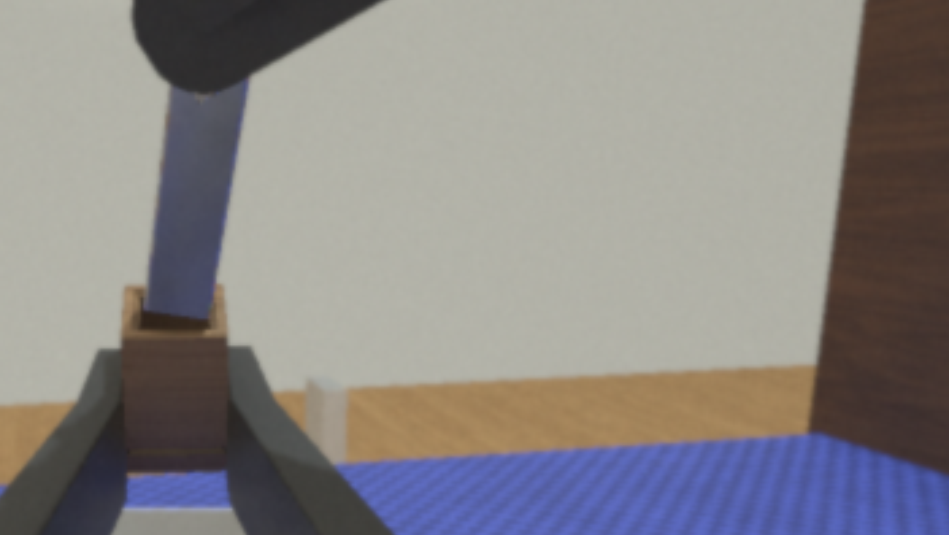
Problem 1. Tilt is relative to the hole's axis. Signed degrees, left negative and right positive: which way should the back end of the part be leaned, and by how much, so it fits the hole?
-8°
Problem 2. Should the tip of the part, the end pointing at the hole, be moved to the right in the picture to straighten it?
Yes
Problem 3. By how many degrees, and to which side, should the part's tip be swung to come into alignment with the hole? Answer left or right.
8 degrees, right
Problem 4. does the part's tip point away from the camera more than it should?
yes
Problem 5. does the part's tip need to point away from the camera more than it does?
no
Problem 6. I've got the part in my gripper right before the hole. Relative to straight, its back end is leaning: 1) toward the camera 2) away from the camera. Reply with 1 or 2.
1
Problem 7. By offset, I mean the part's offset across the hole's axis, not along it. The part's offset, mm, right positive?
0.8 mm
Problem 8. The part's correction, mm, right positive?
-0.8 mm
